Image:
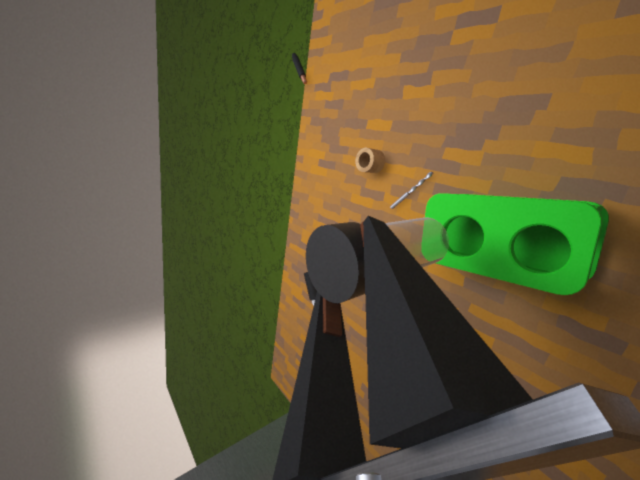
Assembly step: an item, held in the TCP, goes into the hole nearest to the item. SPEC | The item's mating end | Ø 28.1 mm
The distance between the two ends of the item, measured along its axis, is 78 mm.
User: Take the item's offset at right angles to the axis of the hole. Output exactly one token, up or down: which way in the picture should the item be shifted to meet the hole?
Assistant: down
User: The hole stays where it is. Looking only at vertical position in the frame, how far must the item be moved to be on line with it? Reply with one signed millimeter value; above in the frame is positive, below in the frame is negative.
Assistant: -1 mm
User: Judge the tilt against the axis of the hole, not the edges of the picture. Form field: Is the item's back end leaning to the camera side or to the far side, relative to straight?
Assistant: The back end leans 2° to the far side.
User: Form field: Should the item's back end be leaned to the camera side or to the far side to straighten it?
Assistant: The back end should be leaned 2° to the camera side.
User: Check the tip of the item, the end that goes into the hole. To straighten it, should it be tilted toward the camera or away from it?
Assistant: Away from it
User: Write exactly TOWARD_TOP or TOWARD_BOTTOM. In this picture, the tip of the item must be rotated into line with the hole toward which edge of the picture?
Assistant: TOWARD_BOTTOM
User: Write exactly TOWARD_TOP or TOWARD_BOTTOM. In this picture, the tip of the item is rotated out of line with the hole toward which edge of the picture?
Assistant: TOWARD_TOP
